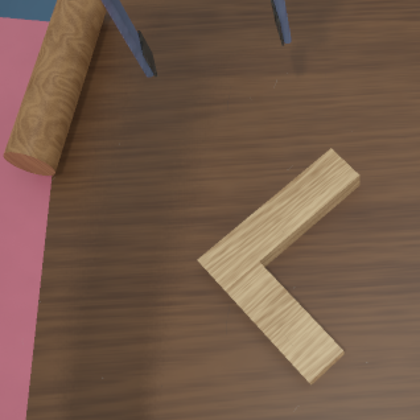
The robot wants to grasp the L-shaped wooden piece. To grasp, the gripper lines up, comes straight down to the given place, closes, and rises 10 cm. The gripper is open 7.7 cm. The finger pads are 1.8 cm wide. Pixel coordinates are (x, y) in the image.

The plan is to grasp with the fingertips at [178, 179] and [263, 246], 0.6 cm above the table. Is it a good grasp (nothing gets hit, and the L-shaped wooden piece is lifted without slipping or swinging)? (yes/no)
no
